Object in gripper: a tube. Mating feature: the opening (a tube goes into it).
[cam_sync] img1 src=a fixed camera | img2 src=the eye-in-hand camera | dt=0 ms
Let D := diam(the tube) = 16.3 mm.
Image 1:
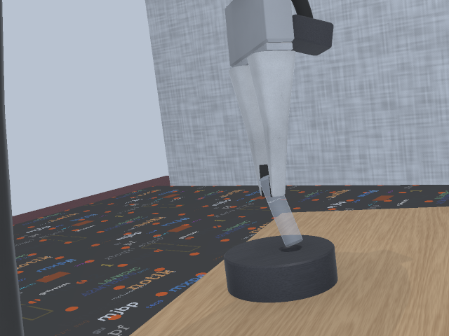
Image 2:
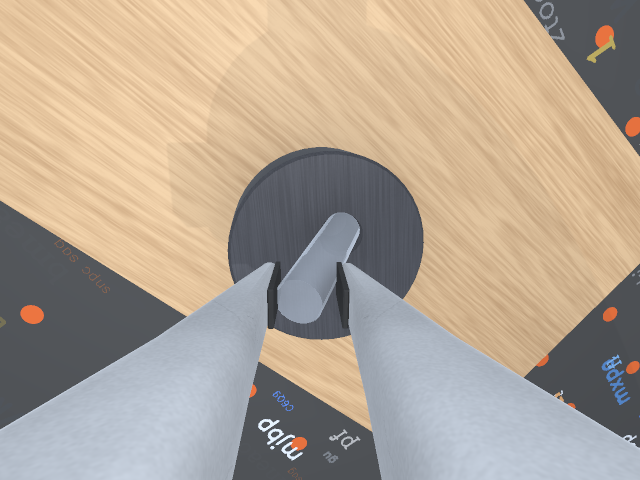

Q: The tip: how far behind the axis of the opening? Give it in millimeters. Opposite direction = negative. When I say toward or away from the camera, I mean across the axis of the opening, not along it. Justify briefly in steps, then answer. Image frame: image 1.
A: Image 1: tip at [294, 243], opening at [290, 248]
Image 2: tip at [342, 228], opening at [341, 235]
Let g be the gap along the axis, d the offset away from image 1's camera, and s the offset to the right in image 1
s ≈ 4.0 mm
In image 1 it looks 3.6 mm out along the axis: 0.96 g + 0.27 d = 3.6
In image 2 it looks -2.2 mm out along the axis: 0.35 g - 0.8 d - 0.49 s = -2.2
Solving: g = 3.3 mm, d = 1.7 mm
Answer: 1.7

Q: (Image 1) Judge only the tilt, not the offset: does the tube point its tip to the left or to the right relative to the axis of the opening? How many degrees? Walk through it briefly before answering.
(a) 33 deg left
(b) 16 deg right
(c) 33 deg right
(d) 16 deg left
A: Tip at [294, 243]
50 mm back along its center line: [272, 191]
If it were straight, that would be at [288, 187]
The difference has a component of 15.9 px to the left
At about 1.15 px/mm, that's 15.9 / 1.15 = 13.8 mm
Its back end leans asin(13.8 / 50) = 16° that way, so its tip points to the right
Answer: b

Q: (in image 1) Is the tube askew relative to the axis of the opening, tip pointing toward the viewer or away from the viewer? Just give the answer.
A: toward
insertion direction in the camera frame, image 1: [0.12, 0.98, 0.12]
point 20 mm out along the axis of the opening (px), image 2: [350, 248]
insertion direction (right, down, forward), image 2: [-0.15, -0.29, 0.94]
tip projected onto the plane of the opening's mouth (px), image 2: [341, 226]
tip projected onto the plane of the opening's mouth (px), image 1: [294, 247]

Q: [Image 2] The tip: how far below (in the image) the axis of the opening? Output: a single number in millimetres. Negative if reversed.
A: -4.4

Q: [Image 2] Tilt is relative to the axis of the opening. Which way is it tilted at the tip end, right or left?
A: right

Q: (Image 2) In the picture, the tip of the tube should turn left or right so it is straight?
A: left
